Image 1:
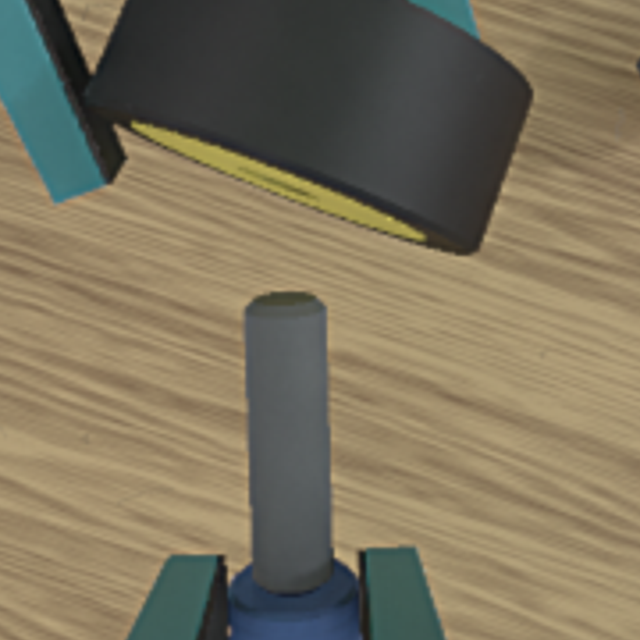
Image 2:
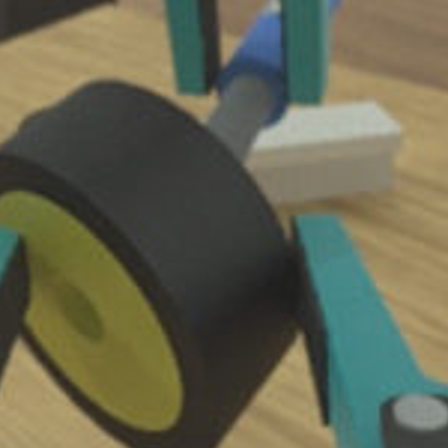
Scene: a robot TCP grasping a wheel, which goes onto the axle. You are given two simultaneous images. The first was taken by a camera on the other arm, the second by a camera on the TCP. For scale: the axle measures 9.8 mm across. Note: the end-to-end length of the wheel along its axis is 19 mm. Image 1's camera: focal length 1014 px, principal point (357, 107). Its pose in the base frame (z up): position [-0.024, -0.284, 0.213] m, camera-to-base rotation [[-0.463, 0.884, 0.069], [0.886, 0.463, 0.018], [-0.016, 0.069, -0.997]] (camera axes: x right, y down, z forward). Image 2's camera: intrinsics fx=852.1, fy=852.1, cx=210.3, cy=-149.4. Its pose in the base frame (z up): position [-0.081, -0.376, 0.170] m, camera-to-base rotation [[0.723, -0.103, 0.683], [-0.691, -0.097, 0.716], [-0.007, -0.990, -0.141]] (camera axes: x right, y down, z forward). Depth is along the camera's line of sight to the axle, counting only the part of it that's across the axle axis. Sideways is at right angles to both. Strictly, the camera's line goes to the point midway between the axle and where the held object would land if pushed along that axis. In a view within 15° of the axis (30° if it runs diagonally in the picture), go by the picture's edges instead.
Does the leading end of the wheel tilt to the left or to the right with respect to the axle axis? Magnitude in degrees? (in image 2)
right, 13°
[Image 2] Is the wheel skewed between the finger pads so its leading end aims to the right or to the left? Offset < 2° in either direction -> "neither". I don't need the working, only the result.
right
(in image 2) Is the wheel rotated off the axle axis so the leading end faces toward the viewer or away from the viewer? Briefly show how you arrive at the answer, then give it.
If it were straight, the wheel would be seen about 38° from end-on
It's seen about 61° from end-on
Its rear end leans 61 - 38 = 23° away from the viewer, so its leading end points toward the viewer
Answer: toward
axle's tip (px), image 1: (284, 298)
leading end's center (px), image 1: (279, 183)
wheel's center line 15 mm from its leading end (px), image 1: (326, 64)
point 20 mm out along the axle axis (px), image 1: (279, 128)
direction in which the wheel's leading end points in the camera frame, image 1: [-0.36, 0.92, -0.17]
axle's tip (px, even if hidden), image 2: (200, 183)
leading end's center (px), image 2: (171, 218)
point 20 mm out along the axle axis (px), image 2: (157, 256)
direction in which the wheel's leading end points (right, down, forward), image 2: [0.62, -0.34, 0.70]
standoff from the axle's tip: 13.8 mm
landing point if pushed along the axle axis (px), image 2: (200, 170)
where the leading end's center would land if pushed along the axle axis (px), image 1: (282, 302)
